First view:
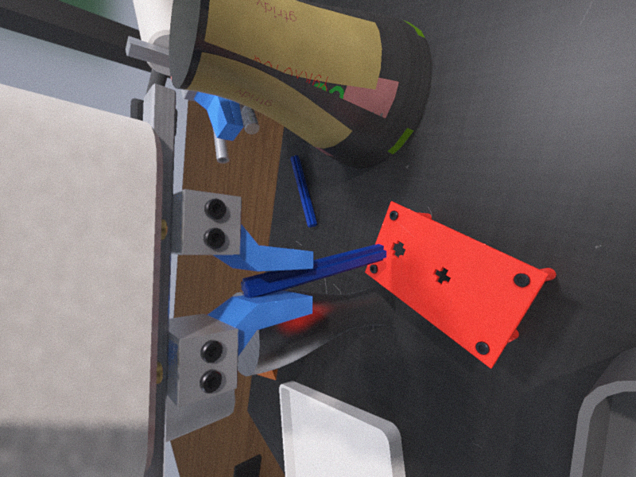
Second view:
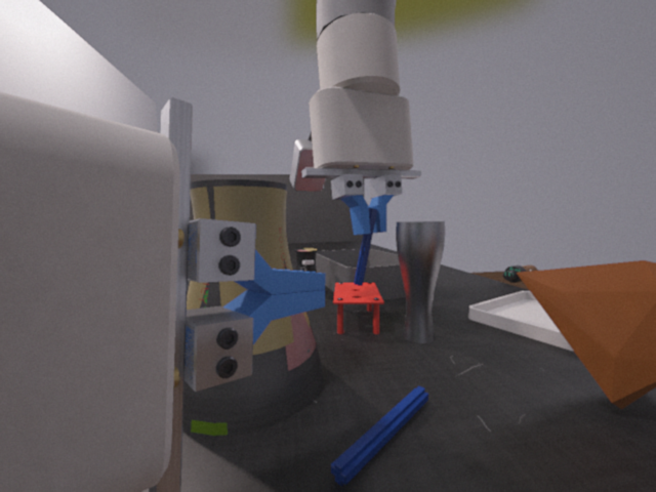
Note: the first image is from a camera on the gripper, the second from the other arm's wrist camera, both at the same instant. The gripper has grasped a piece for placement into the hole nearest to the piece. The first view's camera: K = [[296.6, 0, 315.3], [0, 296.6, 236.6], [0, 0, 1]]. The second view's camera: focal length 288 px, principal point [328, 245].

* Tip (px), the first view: [381, 251]
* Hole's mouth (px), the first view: [398, 249]
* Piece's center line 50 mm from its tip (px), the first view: [289, 277]
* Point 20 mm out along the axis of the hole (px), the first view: [370, 250]
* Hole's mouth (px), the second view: [356, 297]
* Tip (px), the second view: [358, 284]
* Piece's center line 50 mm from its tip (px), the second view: [369, 229]
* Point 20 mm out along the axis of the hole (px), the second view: [356, 274]
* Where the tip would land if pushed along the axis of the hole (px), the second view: [358, 297]
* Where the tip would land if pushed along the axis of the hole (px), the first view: [396, 251]
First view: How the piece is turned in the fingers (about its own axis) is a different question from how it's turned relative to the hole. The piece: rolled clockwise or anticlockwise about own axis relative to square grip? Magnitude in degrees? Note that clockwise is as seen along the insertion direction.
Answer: Clockwise, 14.9 degrees
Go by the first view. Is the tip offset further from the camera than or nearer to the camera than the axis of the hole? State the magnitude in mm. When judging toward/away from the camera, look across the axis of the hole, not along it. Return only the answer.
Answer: Further, 1.2 mm
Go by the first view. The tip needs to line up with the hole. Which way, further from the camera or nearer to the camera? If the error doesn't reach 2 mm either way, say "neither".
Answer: neither
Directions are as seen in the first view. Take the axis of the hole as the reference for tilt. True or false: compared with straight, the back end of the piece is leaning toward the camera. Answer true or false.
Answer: false
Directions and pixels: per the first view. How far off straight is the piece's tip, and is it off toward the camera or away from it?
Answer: 5.9°, toward the camera
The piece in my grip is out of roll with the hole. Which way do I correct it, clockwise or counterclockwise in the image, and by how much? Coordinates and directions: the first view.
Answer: Clockwise, by 11.9°.
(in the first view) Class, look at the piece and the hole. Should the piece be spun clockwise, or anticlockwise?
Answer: clockwise
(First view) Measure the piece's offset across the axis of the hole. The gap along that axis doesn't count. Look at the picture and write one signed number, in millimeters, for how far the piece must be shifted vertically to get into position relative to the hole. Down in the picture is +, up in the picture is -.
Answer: -0.8 mm
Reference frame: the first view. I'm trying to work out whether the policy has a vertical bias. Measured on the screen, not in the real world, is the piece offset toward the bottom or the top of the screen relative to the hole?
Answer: Bottom
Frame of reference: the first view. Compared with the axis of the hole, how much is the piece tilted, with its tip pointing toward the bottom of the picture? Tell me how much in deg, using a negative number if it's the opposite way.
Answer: -9.7
